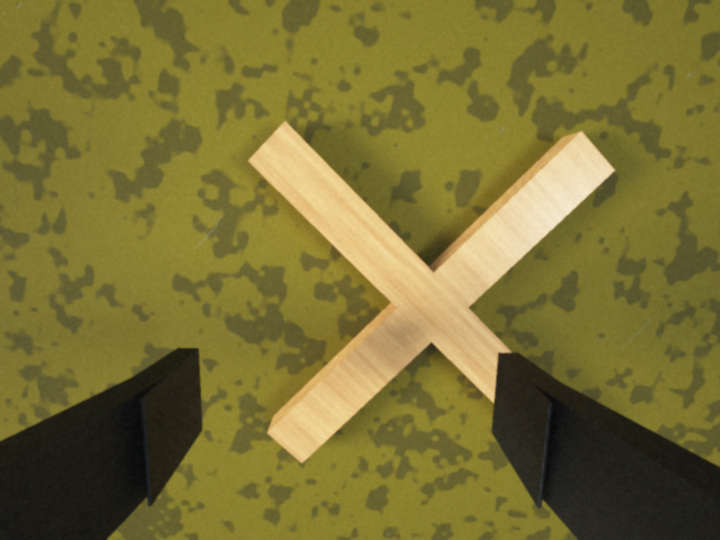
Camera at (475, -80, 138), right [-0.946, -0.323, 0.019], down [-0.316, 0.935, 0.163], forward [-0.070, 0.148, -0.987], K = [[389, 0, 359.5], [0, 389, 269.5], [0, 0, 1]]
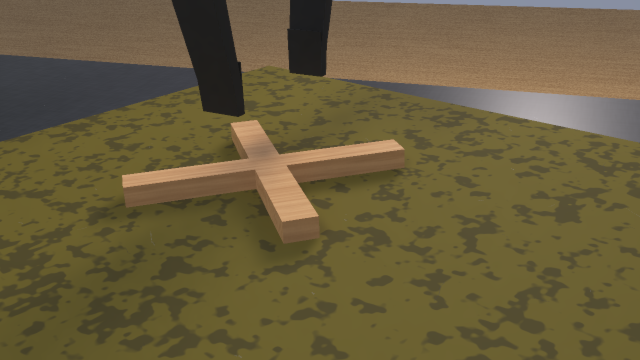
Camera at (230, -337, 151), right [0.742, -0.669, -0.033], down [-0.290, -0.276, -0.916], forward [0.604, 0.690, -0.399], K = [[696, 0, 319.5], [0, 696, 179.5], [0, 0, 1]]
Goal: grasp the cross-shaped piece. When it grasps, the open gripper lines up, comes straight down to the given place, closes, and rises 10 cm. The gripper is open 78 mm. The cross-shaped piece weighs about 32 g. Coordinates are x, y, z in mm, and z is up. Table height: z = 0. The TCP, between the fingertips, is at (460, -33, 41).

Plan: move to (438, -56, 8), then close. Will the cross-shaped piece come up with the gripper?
Yes.

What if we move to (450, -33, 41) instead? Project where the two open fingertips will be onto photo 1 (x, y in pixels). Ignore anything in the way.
(239, 402) and (530, 405)

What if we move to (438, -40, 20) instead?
(300, 360) and (541, 364)
